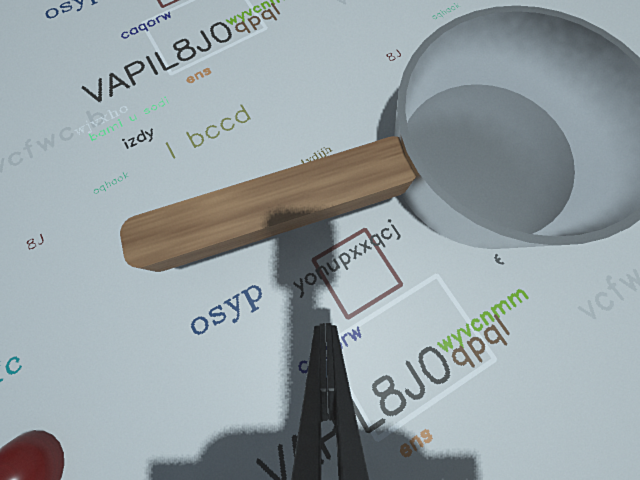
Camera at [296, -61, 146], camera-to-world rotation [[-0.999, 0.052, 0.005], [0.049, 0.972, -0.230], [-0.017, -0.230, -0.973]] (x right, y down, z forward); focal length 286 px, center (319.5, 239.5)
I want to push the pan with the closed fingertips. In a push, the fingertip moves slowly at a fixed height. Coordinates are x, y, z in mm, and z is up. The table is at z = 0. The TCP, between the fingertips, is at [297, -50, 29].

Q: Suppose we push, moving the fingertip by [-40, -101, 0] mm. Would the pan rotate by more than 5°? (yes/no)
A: yes

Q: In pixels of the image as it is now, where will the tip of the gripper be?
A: [398, 105]

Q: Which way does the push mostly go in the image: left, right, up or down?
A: up

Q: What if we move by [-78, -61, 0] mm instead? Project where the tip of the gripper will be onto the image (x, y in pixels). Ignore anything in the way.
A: [496, 180]

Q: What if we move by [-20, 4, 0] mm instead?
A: [378, 345]

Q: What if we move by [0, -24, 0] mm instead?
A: [322, 273]
